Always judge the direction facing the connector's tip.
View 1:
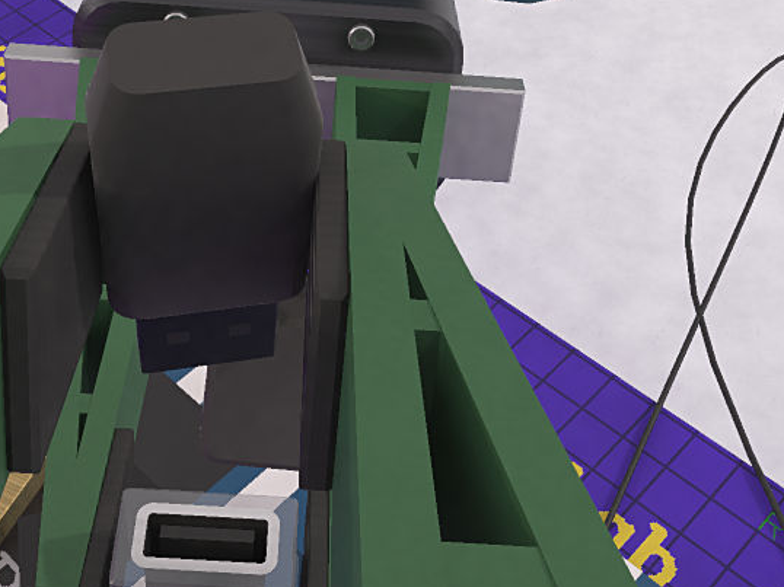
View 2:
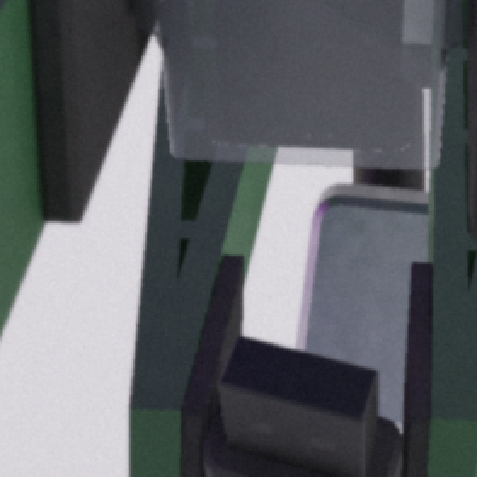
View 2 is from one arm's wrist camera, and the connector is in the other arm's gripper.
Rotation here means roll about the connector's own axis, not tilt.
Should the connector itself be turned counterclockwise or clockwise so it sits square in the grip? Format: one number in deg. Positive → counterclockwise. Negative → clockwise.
13

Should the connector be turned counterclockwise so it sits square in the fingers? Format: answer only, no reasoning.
yes
